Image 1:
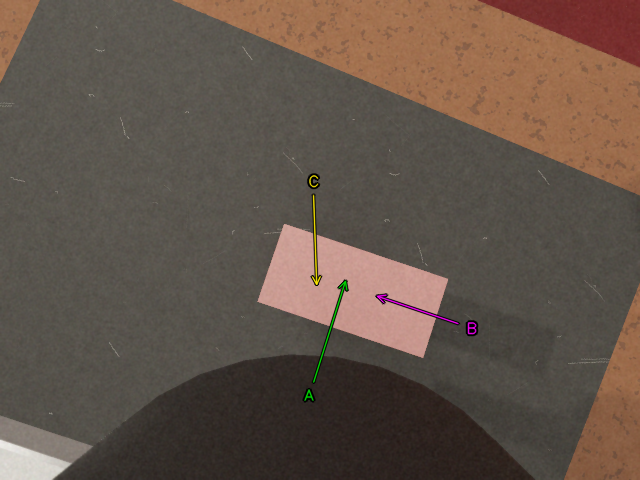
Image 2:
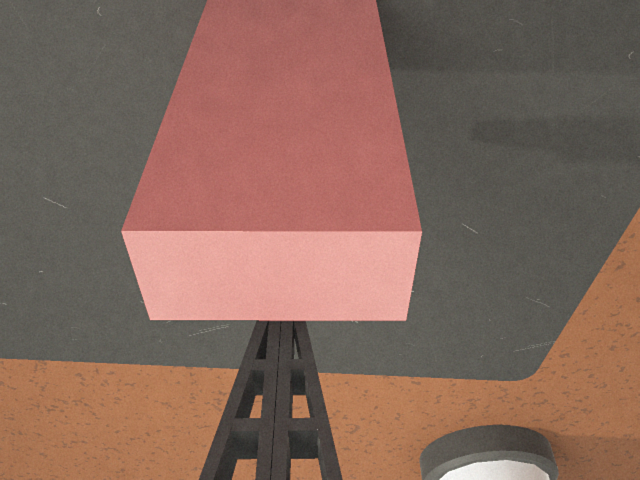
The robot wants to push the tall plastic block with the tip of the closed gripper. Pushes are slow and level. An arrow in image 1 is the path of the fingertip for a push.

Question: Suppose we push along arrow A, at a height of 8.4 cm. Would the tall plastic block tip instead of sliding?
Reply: Yes
